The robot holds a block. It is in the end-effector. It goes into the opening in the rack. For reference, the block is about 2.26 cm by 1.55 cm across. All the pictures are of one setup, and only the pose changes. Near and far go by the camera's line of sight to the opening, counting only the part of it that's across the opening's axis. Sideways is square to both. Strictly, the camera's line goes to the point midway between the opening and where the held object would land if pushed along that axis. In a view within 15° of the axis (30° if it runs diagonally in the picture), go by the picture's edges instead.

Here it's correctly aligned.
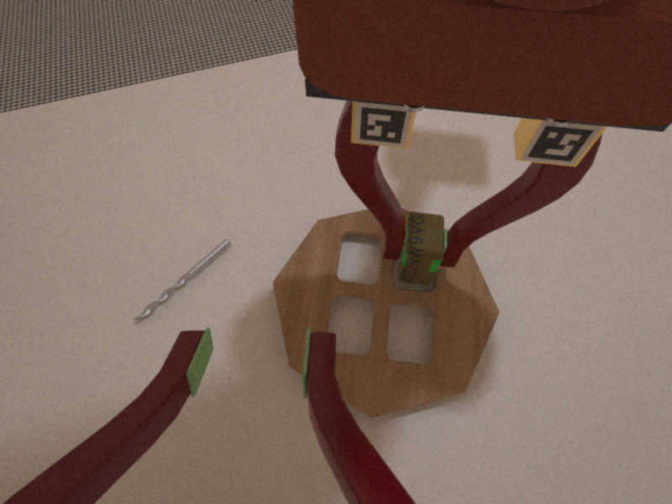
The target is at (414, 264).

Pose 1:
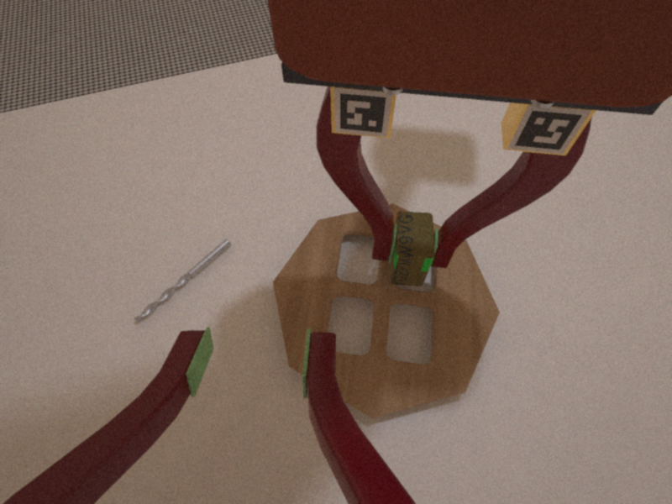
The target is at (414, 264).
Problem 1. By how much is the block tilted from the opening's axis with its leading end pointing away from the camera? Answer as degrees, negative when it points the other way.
-2
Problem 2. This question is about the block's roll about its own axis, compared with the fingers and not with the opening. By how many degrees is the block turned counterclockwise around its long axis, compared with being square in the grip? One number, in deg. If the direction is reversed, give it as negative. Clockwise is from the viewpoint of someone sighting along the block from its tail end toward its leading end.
4
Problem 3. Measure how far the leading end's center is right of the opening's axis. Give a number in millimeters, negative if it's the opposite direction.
-3.7
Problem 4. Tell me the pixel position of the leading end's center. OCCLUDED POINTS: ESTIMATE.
(406, 264)
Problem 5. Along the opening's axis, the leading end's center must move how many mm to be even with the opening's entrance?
5.1 mm

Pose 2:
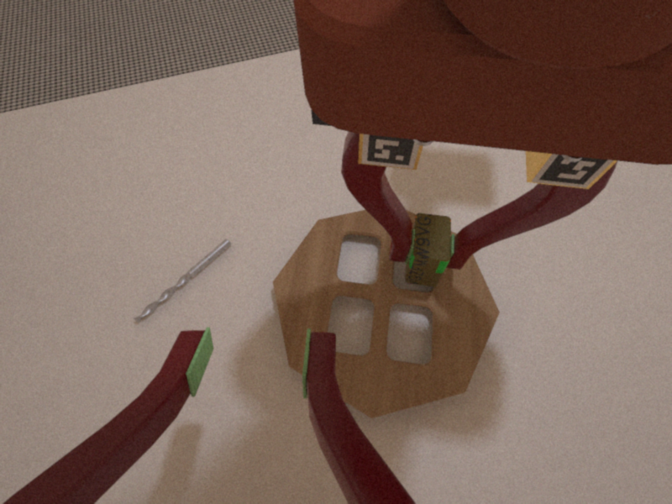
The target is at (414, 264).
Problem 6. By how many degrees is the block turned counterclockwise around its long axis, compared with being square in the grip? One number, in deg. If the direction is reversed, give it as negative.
0
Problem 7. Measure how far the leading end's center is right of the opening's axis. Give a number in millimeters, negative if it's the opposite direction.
3.1
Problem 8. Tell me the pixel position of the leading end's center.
(421, 264)
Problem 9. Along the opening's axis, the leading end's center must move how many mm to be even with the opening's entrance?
0.8 mm

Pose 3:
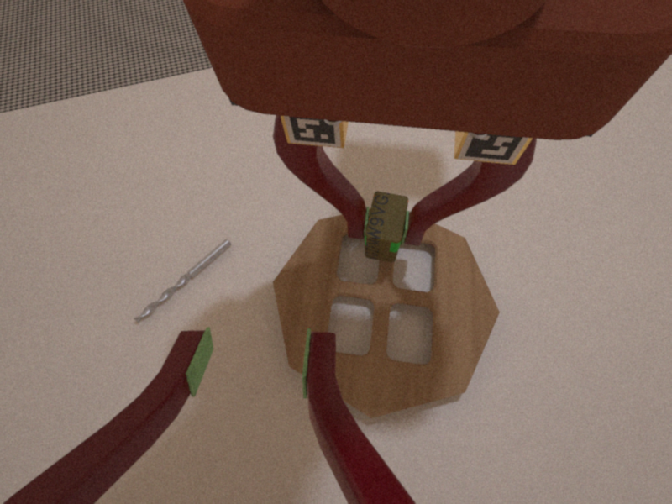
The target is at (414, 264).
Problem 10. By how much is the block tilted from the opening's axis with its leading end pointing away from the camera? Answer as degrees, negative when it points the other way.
9
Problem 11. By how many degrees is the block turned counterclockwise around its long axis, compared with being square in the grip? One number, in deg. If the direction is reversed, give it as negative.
-5
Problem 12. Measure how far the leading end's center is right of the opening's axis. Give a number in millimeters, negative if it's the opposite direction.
-17.8
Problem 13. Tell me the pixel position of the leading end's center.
(383, 239)
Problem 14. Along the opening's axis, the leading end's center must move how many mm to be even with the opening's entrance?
4.1 mm

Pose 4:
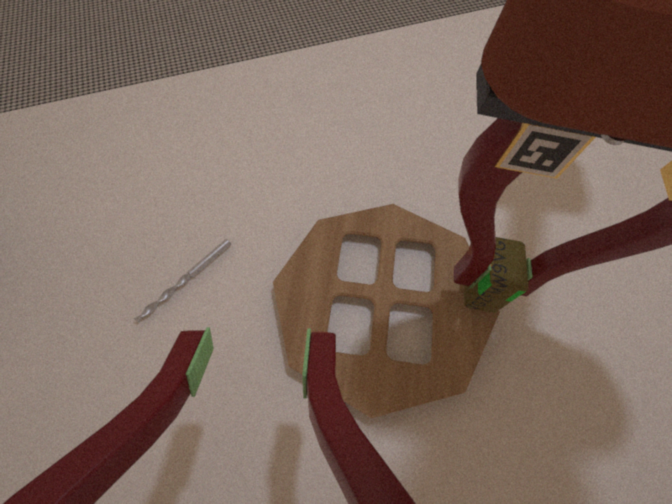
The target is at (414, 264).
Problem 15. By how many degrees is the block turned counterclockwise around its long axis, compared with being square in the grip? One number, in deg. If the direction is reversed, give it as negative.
0
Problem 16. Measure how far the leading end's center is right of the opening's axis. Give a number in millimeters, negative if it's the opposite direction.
31.3
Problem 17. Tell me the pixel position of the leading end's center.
(480, 287)
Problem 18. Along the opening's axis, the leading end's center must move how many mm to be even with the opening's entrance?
4.9 mm

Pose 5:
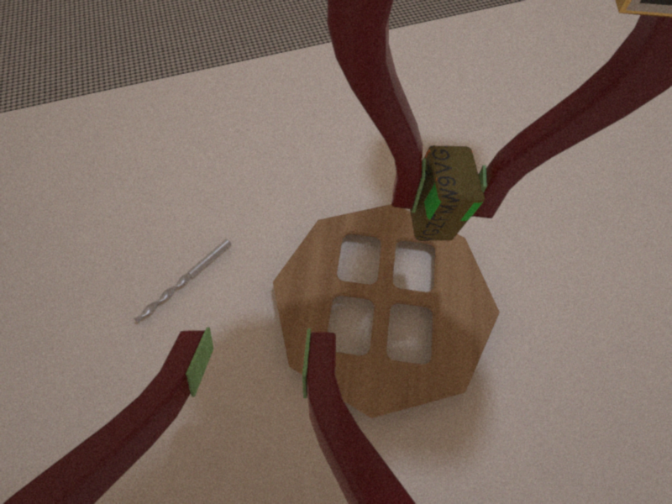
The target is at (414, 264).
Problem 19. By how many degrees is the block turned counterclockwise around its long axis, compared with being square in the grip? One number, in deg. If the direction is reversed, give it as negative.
12
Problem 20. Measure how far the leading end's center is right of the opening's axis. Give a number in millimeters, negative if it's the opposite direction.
-1.1
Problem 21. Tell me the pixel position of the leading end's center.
(429, 215)
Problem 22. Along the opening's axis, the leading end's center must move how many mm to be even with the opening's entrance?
46.1 mm

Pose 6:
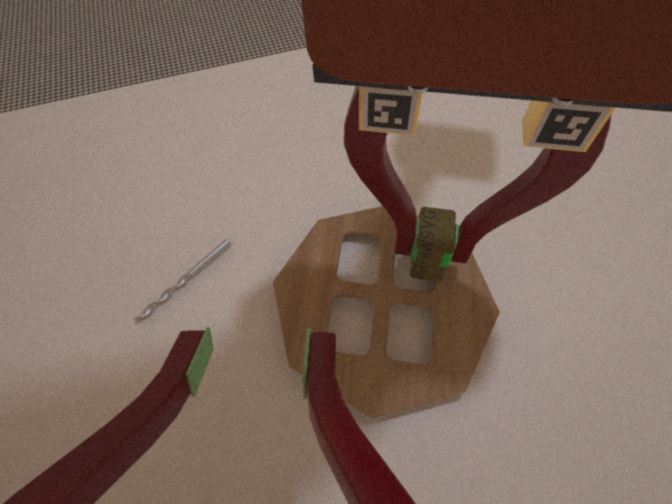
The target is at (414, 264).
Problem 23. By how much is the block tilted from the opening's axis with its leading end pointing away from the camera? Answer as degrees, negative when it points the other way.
-1
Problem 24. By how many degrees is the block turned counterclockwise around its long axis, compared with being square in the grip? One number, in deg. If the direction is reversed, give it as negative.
0
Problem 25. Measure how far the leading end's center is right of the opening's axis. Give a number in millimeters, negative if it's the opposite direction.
4.8
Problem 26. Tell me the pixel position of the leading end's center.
(427, 259)
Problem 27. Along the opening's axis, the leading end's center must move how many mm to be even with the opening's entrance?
2.4 mm

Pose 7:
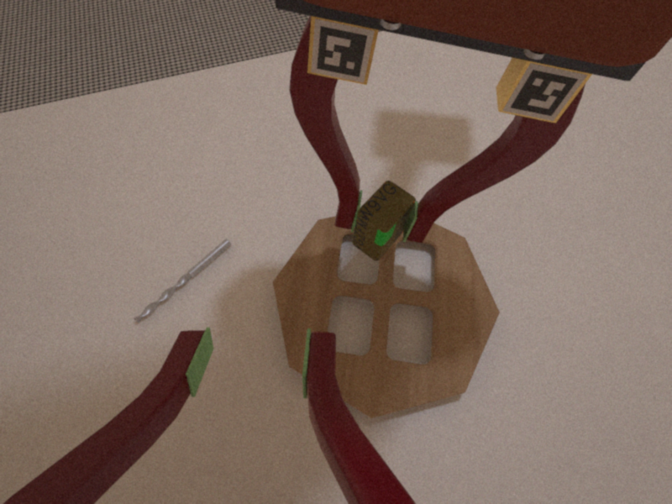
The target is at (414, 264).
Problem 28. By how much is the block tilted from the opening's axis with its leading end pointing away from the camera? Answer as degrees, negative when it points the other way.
0
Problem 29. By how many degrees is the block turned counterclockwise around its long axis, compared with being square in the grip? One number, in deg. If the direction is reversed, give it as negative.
-31
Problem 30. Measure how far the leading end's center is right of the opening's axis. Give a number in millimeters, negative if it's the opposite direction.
-20.2
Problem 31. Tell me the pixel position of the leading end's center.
(378, 236)
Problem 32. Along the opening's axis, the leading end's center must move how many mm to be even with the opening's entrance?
12.1 mm
